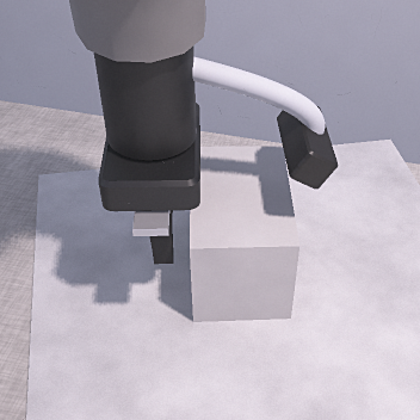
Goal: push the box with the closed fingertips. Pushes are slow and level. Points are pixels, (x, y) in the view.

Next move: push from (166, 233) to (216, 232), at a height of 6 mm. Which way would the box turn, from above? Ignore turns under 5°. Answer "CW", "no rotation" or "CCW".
CW
